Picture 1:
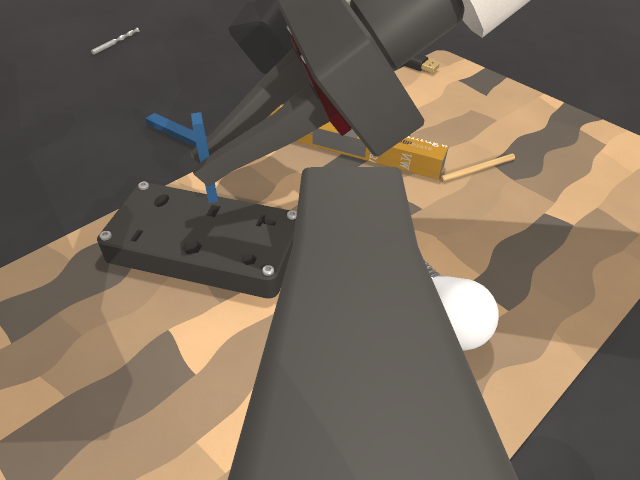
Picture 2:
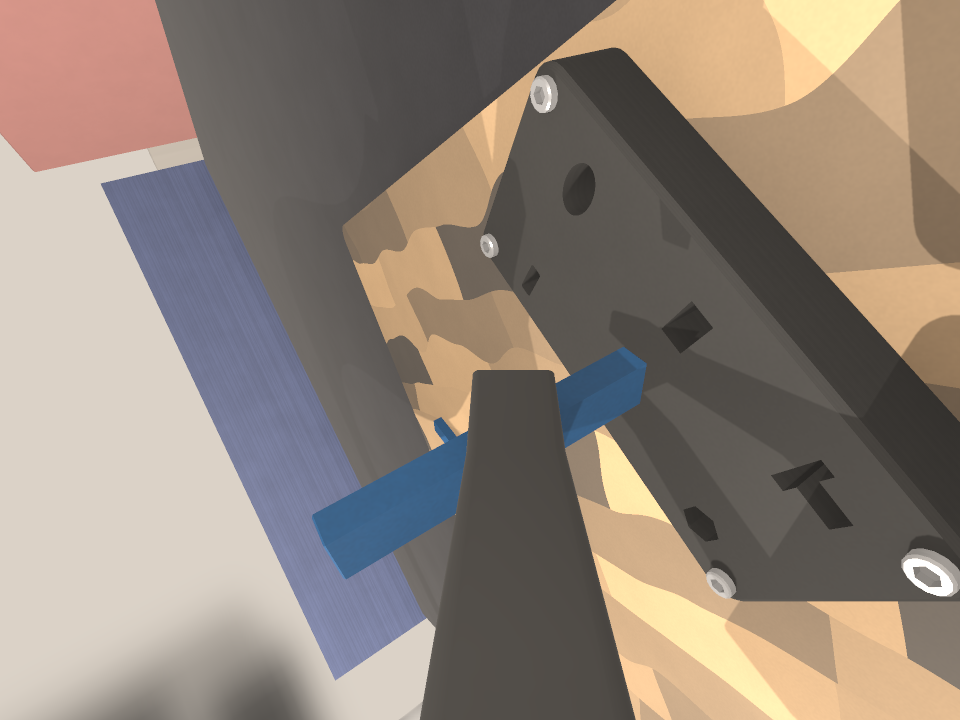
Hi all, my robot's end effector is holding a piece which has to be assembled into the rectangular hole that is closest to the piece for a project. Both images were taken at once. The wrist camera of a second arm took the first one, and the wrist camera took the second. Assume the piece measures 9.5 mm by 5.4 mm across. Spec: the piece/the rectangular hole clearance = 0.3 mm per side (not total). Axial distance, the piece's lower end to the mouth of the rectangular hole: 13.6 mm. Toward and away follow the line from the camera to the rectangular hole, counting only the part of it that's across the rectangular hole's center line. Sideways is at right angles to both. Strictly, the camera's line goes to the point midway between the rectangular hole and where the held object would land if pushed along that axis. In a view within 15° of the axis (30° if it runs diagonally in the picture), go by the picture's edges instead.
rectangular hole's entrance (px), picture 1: (213, 210)
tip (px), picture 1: (212, 197)
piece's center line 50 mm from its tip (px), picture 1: (198, 127)
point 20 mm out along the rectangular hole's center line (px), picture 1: (209, 185)
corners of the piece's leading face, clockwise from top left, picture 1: (207, 192), (216, 190), (218, 201), (208, 203)
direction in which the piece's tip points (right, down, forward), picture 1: [0.00, 0.65, 0.76]
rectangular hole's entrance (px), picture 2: (685, 328)
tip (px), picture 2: (632, 374)
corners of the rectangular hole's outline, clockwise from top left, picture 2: (661, 328), (691, 300), (713, 328), (680, 353)
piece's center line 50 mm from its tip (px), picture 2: (365, 527)
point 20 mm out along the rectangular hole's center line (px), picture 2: (604, 373)
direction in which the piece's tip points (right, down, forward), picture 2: [0.84, -0.41, 0.34]
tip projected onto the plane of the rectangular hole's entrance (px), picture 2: (685, 344)
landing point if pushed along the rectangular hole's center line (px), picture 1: (215, 214)
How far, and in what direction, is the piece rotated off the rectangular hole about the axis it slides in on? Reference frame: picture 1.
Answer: 28 degrees counterclockwise
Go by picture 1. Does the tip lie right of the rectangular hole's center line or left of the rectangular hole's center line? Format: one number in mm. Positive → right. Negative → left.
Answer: 0.8
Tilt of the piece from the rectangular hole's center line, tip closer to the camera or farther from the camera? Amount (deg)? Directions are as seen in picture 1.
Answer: farther, 3°
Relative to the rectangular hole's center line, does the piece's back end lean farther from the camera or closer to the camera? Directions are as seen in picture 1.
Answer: closer
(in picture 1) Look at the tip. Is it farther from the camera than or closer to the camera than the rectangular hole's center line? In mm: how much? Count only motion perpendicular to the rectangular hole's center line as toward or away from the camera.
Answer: closer, 3.2 mm
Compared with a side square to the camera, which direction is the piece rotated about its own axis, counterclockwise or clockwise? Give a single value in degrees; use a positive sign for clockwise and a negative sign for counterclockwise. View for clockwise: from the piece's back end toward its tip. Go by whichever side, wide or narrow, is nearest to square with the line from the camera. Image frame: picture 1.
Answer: 2
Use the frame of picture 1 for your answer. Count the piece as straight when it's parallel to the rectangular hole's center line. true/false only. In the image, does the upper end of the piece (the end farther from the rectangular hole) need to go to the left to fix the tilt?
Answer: false
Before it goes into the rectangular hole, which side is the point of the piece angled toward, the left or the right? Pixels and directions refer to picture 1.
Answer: It's angled toward the right.
